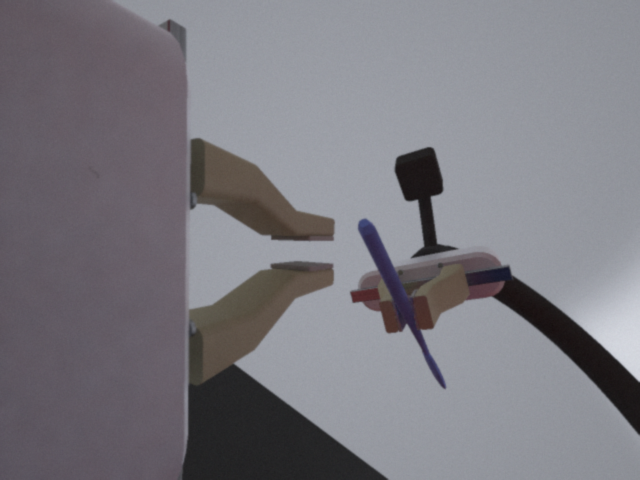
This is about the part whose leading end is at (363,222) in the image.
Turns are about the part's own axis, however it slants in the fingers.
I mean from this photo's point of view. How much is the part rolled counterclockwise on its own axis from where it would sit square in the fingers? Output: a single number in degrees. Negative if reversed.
+27
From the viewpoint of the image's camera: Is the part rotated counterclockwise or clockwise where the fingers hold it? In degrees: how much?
counterclockwise, 27 deg
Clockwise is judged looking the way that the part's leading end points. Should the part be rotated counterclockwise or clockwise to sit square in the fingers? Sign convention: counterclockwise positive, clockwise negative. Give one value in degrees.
+27
